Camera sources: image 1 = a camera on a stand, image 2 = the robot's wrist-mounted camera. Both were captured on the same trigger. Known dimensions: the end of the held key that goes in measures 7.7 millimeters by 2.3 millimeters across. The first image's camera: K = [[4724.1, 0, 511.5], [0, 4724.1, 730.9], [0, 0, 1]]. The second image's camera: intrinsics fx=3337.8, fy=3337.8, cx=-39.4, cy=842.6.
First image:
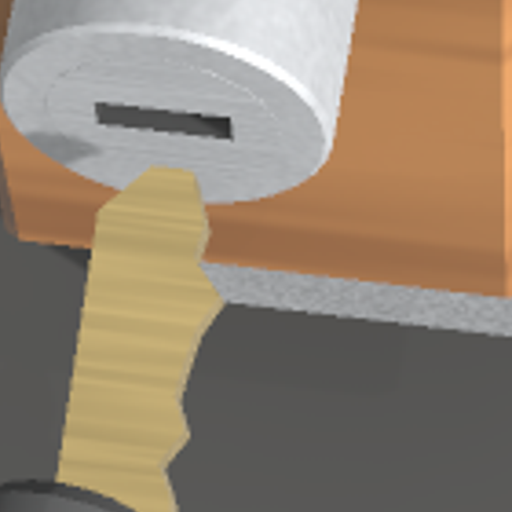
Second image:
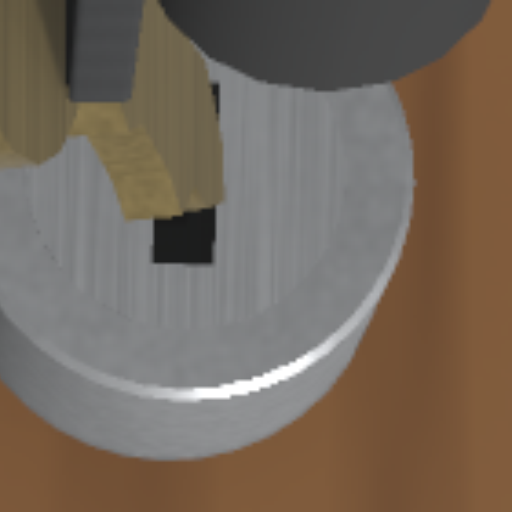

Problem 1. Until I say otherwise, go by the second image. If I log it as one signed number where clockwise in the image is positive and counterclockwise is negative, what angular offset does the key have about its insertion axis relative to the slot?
-2.1°
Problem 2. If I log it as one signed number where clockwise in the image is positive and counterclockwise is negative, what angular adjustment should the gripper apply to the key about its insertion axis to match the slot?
2.1°
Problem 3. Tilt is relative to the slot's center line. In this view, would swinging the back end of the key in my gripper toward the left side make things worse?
Yes
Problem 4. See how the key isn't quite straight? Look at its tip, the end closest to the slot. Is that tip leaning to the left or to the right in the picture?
Right
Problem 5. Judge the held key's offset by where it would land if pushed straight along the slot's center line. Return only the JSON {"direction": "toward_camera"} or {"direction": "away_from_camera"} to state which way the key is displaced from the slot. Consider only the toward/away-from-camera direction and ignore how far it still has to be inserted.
{"direction": "toward_camera"}
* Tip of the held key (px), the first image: (175, 172)
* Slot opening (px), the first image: (163, 120)
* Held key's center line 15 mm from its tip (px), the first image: (136, 427)
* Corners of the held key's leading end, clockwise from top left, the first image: (152, 165), (191, 170), (197, 178), (158, 173)
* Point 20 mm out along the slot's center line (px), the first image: (105, 426)
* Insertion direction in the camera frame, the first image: [0.14, -0.91, 0.39]
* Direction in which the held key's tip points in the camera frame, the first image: [0.14, -0.99, 0.08]
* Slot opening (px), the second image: (185, 172)
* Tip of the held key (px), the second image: (196, 178)
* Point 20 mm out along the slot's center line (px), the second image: (220, 13)
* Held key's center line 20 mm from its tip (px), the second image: (60, 9)
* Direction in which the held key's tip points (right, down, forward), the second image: [0.31, 0.12, 0.94]
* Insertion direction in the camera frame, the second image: [0.00, 0.09, 1.00]
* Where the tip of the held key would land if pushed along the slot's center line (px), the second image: (191, 201)
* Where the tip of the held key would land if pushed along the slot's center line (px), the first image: (184, 120)
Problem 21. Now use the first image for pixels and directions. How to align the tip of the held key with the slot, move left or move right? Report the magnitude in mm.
Left, 1.2 mm
